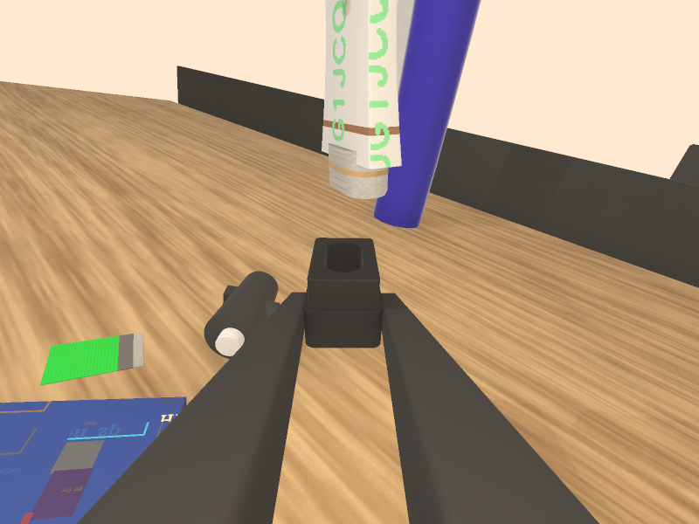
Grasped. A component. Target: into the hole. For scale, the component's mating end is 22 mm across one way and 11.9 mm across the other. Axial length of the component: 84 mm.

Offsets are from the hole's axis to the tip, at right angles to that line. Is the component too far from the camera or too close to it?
Too close to the camera, by 3 mm.
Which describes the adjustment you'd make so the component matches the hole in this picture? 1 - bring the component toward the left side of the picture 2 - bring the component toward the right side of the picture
1
